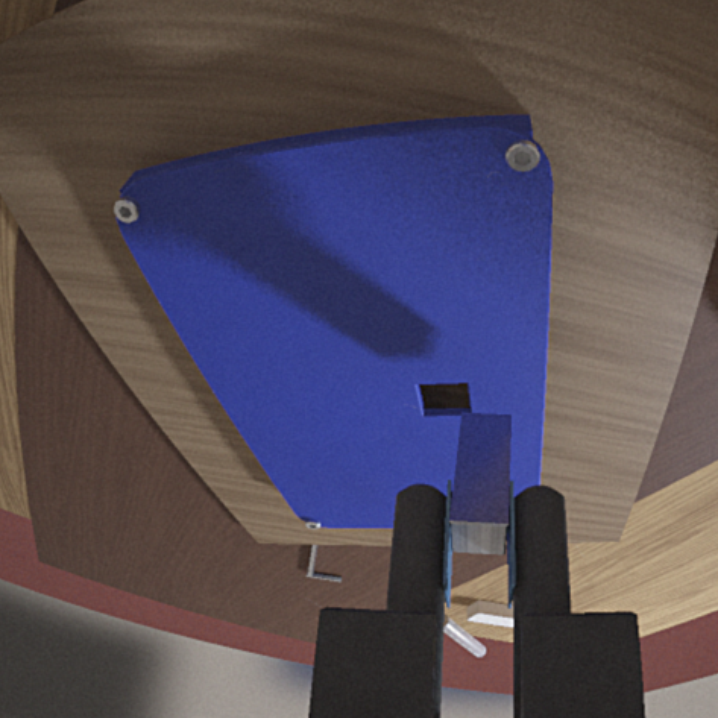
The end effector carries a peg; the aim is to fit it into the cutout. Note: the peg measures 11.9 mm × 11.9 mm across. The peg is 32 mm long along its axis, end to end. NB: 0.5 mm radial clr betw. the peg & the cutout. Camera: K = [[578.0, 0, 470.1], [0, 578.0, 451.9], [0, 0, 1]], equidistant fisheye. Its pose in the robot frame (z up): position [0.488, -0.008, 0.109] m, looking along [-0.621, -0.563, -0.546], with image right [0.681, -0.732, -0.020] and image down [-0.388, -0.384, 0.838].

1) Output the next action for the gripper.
Tilt the peg's back end 3° to the right and 8° further from the camera, pivoting on its leading end. Turn it 4° anticlockwise, as seen from its back end. Move the peg 11 mm to the left and 3 mm further from the camera. Then guide it straight in.
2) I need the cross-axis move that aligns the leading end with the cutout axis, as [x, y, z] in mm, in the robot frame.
[-9.3, 6.1, 0.0]
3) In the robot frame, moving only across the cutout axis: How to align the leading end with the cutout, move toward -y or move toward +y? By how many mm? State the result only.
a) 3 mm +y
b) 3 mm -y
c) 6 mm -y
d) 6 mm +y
d
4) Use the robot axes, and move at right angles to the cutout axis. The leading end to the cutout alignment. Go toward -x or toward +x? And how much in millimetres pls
-x, 9 mm
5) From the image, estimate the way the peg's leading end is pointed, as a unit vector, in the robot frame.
[-0.06, -0.13, -0.99]
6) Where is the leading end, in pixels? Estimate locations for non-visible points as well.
[486, 429]
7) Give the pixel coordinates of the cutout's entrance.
[444, 400]
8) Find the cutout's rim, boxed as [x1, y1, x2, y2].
[416, 383, 471, 415]
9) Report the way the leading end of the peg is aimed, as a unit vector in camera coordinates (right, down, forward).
[0.07, -0.75, 0.65]
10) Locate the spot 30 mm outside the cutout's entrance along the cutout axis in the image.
[438, 502]
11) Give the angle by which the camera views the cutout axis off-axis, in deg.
52°
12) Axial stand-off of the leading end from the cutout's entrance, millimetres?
11 mm
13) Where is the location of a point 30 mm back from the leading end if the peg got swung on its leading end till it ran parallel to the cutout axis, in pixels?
[485, 541]
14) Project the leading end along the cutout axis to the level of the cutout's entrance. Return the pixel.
[486, 394]
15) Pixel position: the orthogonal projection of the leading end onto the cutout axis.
[442, 434]
